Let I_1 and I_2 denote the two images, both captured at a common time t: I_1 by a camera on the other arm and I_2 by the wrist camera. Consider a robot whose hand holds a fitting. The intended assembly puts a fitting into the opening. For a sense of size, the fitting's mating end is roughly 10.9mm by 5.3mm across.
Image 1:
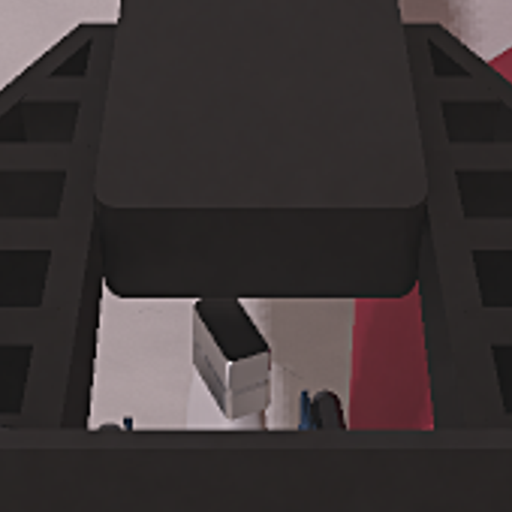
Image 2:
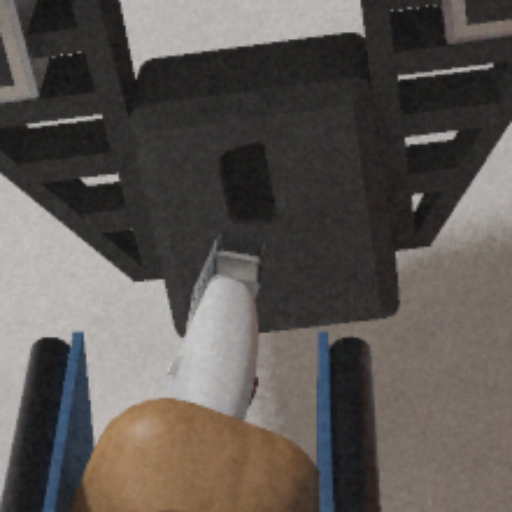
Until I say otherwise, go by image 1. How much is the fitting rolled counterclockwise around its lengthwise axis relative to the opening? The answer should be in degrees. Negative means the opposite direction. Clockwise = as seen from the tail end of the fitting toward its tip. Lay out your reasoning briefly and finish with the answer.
Across its tip, its midline runs from [209, 333] to [247, 313]
Matched to the opening, that would run from [207, 323] to [250, 323]
So it's rolled about 31° clockwise
Answer: -31
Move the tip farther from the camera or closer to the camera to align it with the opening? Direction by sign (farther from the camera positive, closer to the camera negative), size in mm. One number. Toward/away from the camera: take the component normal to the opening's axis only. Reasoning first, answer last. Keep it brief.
Image 1: tip at [228, 323], opening at [244, 211]
Image 2: tip at [226, 269], opening at [248, 185]
Let g be the gap along the axis, d the offset away from image 1's camera, and s the offset to the right in image 1
s ≈ -1.9 mm
In image 1 it looks 12.1 mm out along the axis: 0.6 g - 0.8 d - 0.01 s = 12.1
In image 2 it looks 9.8 mm out along the axis: 0.48 g + 0.86 d - 0.16 s = 9.8
Solving: g = 20.0 mm, d = -0.1 mm
Answer: +0.1
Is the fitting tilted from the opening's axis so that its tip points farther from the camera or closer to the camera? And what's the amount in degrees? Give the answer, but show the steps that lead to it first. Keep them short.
Tip at [228, 323]
20 mm back along its center line: [227, 427]
If it were straight, that would be at [230, 417]
The difference has a component of 9.2 px closer to the camera
At about 8.1 px/mm, that's 9.2 / 8.1 = 1.1 mm
Its tail end leans asin(1.1 / 20) = 3° that way, so its tip points farther from the camera
Answer: 3 degrees farther
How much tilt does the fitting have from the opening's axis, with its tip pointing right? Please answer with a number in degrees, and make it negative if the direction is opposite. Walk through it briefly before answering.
Tip at [228, 323]
20 mm back along its center line: [227, 427]
If it were straight, that would be at [230, 417]
The difference has a component of 3.5 px left
At about 8.04 px/mm, that's 3.5 / 8.04 = 0.4 mm
Its tail end leans asin(0.4 / 20) = 1° that way, so its tip points right
Answer: +1
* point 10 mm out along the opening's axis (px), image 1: [245, 269]
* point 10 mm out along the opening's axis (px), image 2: [246, 226]
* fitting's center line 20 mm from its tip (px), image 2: [213, 361]
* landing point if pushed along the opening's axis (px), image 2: [233, 186]
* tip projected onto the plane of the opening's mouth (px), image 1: [226, 213]
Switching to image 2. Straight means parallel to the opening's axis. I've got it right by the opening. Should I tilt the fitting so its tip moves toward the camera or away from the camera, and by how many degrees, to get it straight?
Tip toward the camera, 3°
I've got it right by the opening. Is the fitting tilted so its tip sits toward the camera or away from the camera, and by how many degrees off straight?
Tip away from the camera, 3°
